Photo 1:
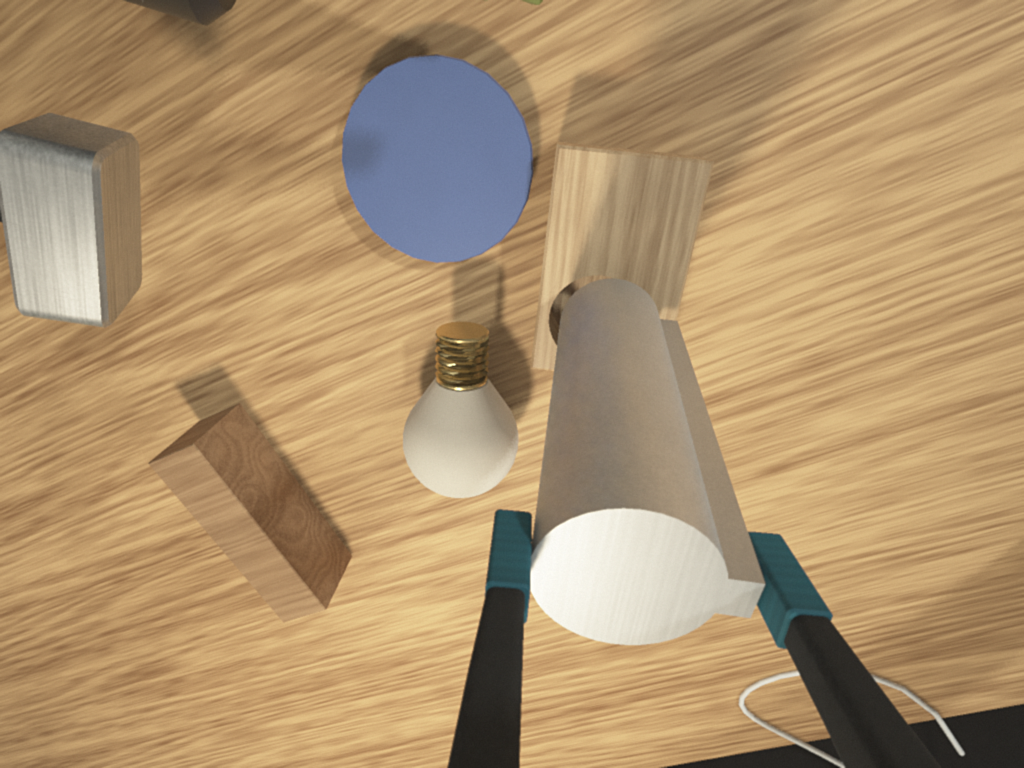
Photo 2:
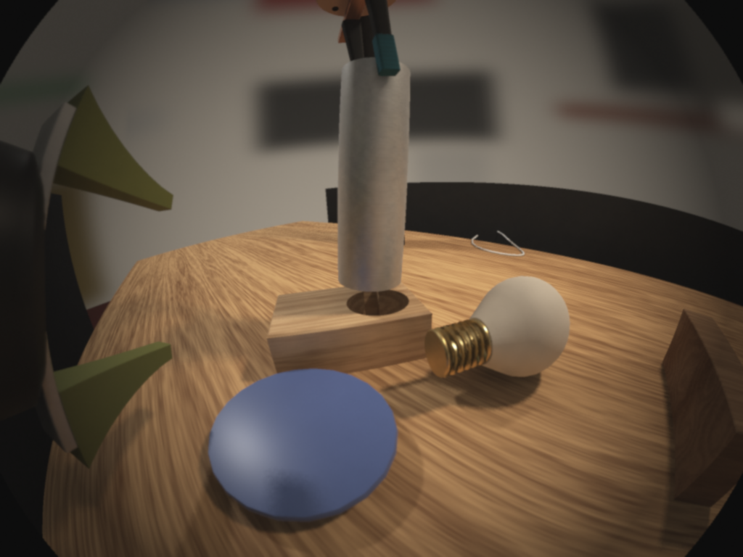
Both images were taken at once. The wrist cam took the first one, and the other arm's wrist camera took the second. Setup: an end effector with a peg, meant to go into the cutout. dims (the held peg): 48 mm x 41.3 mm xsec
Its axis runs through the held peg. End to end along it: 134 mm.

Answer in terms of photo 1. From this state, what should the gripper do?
Swing the peg's back end 3° to the right and 4° toward the viewer, pivoting on its leading end. Move the peg 5.6 mm to the left and 1.8 mm away from the viewer. Then slide it straight in.
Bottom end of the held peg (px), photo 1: [609, 325]
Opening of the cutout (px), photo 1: [594, 320]
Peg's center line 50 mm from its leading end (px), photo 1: [612, 384]
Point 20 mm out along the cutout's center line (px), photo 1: [597, 336]
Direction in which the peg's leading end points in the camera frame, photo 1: [0.13, -0.50, 0.86]
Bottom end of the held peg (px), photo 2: [369, 279]
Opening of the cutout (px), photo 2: [377, 301]
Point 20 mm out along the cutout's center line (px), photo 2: [376, 272]
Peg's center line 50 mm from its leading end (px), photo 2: [371, 201]
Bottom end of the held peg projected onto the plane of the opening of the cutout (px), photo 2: [370, 299]
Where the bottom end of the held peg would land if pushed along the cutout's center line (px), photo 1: [606, 314]
